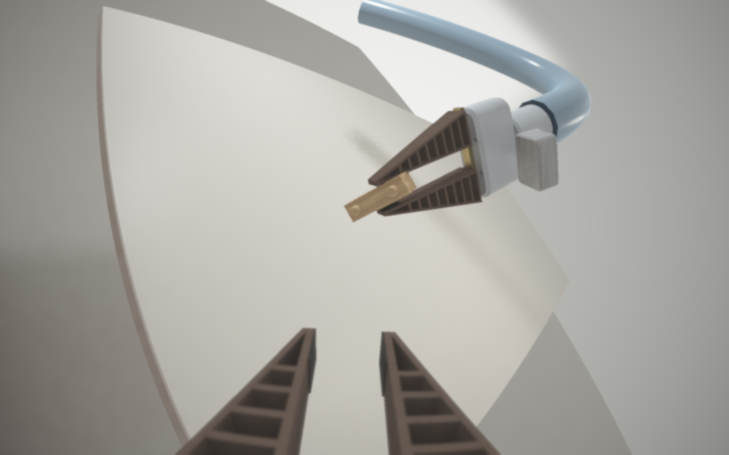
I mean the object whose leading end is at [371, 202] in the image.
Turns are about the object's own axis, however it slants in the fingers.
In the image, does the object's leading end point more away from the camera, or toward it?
Toward

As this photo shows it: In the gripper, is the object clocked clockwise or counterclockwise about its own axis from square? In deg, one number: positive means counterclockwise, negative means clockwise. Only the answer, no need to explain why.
19

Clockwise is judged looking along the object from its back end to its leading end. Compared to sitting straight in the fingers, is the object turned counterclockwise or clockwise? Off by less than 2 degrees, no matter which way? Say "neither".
Clockwise

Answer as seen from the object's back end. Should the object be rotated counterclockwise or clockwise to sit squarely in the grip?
Counterclockwise
